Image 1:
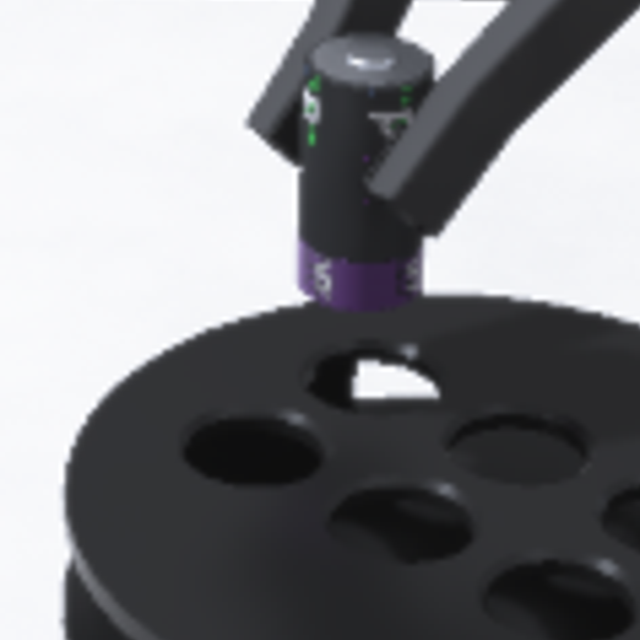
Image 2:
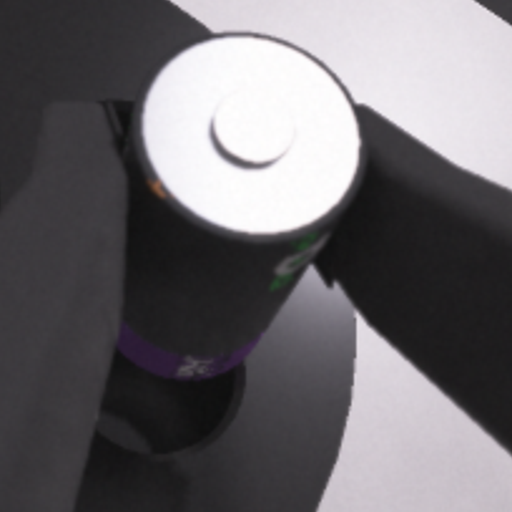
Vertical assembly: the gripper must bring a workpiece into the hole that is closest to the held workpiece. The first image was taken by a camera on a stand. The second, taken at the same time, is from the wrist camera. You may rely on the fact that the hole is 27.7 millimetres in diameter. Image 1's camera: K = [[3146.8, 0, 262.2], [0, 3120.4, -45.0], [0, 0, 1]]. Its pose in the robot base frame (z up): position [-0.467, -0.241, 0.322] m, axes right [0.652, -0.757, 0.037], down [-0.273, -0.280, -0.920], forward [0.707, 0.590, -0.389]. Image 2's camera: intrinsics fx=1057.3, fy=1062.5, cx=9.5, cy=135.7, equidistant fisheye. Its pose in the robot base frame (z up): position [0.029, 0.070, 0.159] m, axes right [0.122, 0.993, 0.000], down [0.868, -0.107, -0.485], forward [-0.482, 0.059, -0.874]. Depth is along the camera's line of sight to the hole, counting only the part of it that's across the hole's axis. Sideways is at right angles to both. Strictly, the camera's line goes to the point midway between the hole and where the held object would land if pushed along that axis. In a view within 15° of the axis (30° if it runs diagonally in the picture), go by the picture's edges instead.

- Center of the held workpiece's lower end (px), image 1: (358, 281)
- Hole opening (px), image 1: (373, 376)
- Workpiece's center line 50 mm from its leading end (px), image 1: (371, 59)
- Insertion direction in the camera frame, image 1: [-0.04, 0.92, 0.39]
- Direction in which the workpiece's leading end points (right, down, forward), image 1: [-0.04, 0.92, 0.39]
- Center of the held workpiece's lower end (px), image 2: (183, 296)
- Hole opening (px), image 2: (156, 371)
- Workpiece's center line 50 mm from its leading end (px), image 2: (252, 130)
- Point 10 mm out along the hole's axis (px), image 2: (164, 353)
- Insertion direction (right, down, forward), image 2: [0.00, 0.49, 0.87]
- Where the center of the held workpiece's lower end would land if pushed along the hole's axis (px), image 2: (163, 344)
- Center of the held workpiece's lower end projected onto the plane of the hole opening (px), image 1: (353, 381)

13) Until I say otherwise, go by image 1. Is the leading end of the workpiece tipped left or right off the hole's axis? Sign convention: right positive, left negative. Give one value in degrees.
0

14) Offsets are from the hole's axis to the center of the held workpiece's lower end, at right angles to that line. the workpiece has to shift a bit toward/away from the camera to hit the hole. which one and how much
away, 2.3 mm

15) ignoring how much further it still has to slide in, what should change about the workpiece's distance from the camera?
make it farther
